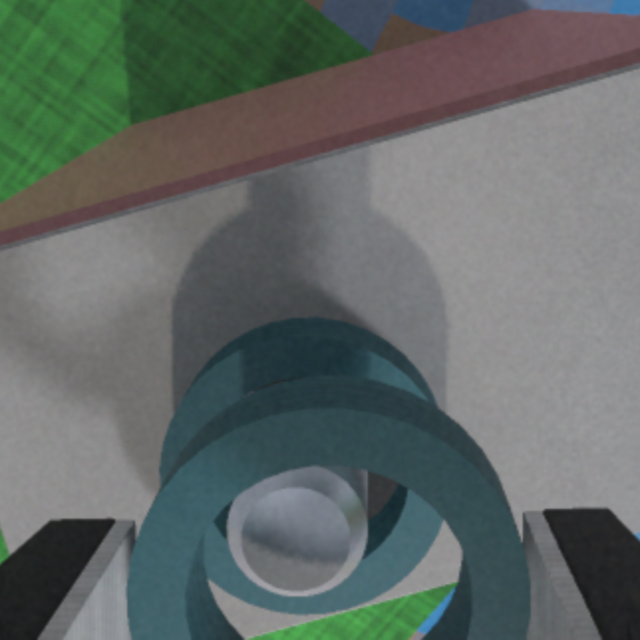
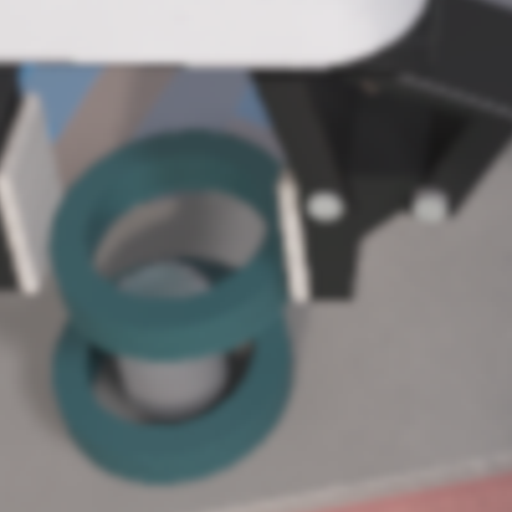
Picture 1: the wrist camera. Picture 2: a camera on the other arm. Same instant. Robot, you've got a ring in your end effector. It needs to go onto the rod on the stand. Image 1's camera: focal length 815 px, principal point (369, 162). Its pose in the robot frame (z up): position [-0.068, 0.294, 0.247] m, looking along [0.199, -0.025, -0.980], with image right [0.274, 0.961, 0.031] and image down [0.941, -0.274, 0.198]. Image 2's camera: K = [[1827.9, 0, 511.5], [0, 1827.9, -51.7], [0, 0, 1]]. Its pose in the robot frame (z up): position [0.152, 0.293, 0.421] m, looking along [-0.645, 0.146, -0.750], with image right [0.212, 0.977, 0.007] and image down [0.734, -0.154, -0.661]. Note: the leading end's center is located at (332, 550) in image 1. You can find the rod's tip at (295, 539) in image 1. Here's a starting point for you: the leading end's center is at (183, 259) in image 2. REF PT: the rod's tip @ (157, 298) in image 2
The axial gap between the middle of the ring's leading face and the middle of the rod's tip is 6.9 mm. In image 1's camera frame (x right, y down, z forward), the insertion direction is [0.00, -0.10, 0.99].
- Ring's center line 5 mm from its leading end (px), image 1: (330, 578)
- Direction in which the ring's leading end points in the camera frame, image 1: [0.00, -0.10, 0.99]
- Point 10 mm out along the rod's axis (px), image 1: (287, 593)
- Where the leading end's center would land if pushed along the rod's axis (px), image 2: (189, 285)
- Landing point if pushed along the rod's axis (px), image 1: (335, 517)
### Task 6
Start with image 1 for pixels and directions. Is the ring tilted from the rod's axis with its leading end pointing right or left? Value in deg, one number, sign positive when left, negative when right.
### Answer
0
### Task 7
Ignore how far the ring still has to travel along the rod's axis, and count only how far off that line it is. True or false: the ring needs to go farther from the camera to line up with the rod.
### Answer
True
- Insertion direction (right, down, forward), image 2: [0.01, 0.73, 0.68]
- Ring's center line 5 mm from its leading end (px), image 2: (179, 239)
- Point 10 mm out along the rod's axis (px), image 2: (148, 260)
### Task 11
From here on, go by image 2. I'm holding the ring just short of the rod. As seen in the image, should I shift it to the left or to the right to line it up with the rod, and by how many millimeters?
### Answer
To the left, 5.3 mm
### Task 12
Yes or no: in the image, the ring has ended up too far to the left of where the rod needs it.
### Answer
No
